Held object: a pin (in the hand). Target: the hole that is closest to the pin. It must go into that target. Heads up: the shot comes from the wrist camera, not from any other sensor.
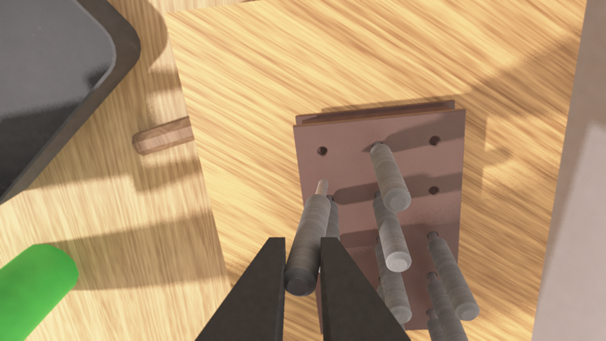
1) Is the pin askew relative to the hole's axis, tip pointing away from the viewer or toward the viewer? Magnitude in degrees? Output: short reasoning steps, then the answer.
If it were straight, the pin would be seen about 25° from end-on
It's seen about 24° from end-on
Its tail end leans 25 - 24 = 1° toward the viewer, so its tip points away from the viewer
Final answer: Away, 1°
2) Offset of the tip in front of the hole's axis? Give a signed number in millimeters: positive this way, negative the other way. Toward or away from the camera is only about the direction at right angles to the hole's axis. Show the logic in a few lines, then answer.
Tip at (324, 178), hole at (322, 151)
Gap along the axis ≈ 21.6 mm
Pushed straight in, it lands at (325, 159)
Its miss has a component of 7.8 px away from the viewer
Scale that way ≈ 1.89 px/mm
Offset = 7.8 / 1.89 = 4.1 mm
Final answer: -4.1
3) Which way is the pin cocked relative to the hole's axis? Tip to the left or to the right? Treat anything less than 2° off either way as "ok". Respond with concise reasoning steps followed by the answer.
Tip at (324, 178)
50 mm back along its center line: (309, 239)
If it were straight, that would be at (324, 243)
The difference has a component of 15.3 px to the left
At about 3.1 px/mm, that's 15.3 / 3.1 = 4.9 mm
Its tail end leans asin(4.9 / 50) = 6° that way, so its tip points to the right
Final answer: Right
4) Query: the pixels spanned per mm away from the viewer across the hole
1.9
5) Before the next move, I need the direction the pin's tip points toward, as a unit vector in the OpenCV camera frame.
[0.15, -0.38, 0.91]
